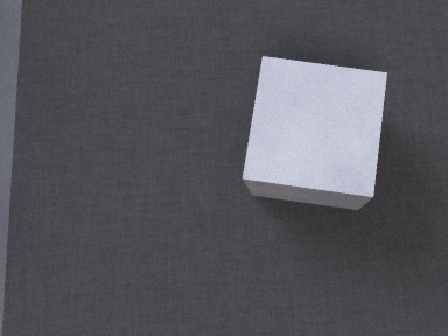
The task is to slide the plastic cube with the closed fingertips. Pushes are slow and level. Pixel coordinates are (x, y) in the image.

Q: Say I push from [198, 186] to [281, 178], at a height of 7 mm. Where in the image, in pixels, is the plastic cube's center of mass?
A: [314, 139]

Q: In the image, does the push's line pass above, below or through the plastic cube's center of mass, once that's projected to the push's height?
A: Below it

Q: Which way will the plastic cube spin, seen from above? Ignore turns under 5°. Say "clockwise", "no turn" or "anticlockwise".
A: anticlockwise
